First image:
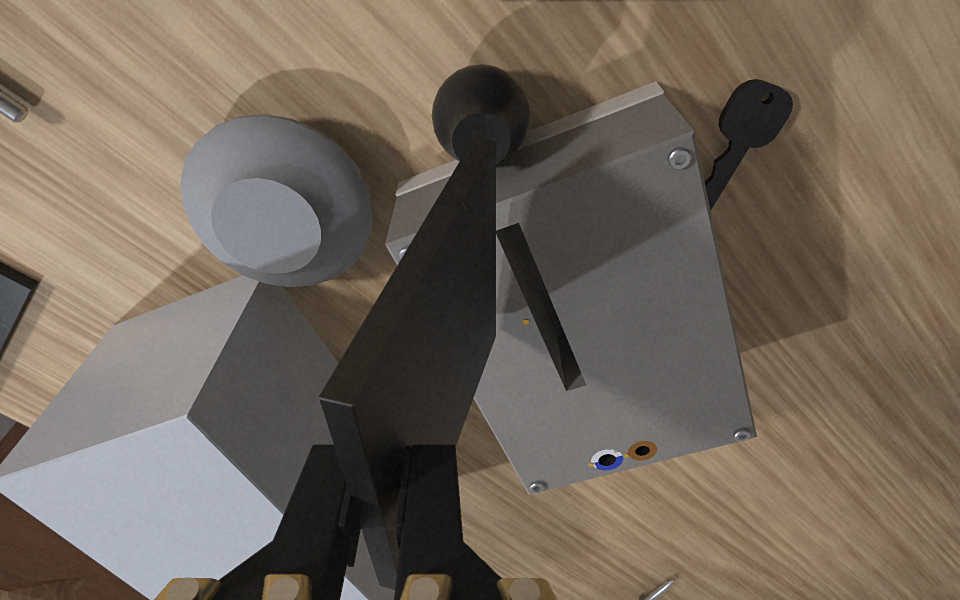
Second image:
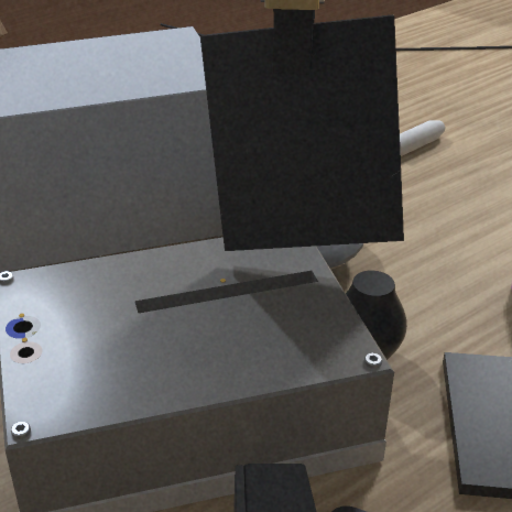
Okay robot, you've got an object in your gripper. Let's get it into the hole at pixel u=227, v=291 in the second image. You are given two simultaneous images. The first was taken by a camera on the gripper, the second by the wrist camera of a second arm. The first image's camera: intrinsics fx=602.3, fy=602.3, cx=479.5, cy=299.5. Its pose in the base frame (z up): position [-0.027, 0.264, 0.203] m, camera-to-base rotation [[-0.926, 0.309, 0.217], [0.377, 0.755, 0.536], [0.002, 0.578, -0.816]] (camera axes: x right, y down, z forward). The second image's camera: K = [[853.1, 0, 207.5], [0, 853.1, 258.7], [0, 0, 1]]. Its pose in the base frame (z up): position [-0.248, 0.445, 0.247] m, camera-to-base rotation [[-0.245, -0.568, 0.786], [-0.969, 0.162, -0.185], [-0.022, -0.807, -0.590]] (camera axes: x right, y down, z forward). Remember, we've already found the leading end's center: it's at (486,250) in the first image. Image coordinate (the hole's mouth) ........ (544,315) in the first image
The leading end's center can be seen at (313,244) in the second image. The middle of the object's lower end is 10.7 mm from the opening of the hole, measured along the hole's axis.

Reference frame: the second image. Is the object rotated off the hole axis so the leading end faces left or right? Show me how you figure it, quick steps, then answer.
Leading end at (313,244)
50 mm back along its center line: (302,114)
If it were straight, that would be at (320,127)
The difference has a component of 16.2 px left
At about 2.81 px/mm, that's 16.2 / 2.81 = 5.8 mm
Its rear end leans asin(5.8 / 50) = 7° that way, so its leading end points right
Answer: Right

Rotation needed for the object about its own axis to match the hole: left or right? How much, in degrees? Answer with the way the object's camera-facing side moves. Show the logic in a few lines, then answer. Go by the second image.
Across its leading end, its midline runs from (225,249) to (403,238)
Matched to the hole, that would run from (227,259) to (395,228)
So it's rolled about 22° left
Answer: Right, 22 degrees

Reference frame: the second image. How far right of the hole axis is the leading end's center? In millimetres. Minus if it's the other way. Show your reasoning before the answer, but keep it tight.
Leading end at (313,244), hole at (227,291)
Gap along the axis ≈ 10.7 mm
Pushed straight in, it lands at (311,266)
Its miss has a component of 83.4 px right
Scale that way ≈ 2.6 px/mm
Offset = 83.4 / 2.6 = 32.1 mm
Answer: +32.1

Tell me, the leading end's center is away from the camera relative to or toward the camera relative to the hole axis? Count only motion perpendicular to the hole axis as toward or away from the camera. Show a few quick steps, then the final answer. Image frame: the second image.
The second image: leading end at (313,244), hole at (227,291)
The first image: leading end at (486,250), hole at (544,315)
Let g be the gap along the axis, d the offset away from the second image's camera, and s the offset to the right in the second image
s ≈ 32.1 mm
In the second image it looks 17.8 mm out along the axis: 0.78 g + 0.62 d - 0.04 s = 17.8
In the first image it looks -13.4 mm across the axis (right is positive): -0.99 d + 0.11 s = -13.4
Solving: g = 10.9 mm, d = 17.1 mm
Answer: Away

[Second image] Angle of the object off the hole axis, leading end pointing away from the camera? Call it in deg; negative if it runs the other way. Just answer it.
-17

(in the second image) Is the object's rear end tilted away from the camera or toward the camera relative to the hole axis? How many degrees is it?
Away, 17 degrees
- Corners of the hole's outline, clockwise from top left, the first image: (494,231), (518,222), (586,385), (566,391)
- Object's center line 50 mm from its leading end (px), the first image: (426,385)
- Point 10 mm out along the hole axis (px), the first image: (547,334)
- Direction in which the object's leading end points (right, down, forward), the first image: [0.27, -0.66, 0.70]
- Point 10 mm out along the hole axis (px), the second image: (227,270)
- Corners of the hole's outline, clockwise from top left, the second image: (134,301), (311,270), (318,281), (138,313)
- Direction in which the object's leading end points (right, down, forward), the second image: [0.11, 0.94, 0.32]
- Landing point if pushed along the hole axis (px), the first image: (486,231)
